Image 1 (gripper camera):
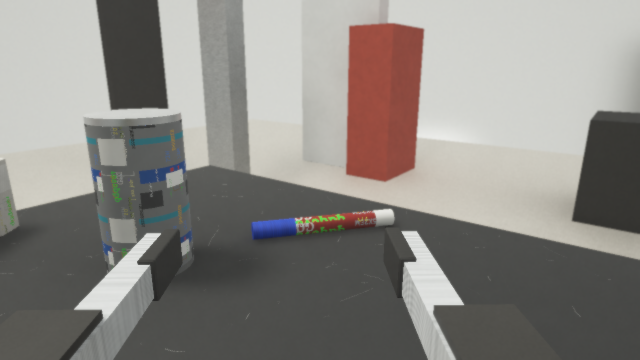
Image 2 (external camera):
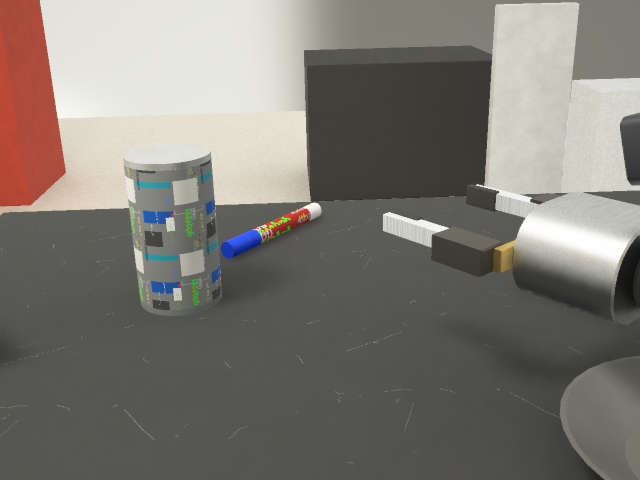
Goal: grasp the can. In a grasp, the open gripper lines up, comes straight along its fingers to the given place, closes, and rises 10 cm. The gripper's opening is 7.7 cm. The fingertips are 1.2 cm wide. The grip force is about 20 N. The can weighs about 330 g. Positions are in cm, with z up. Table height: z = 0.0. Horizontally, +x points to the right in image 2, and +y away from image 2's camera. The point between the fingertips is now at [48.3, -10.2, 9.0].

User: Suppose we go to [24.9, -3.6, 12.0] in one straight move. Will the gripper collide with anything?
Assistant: Yes
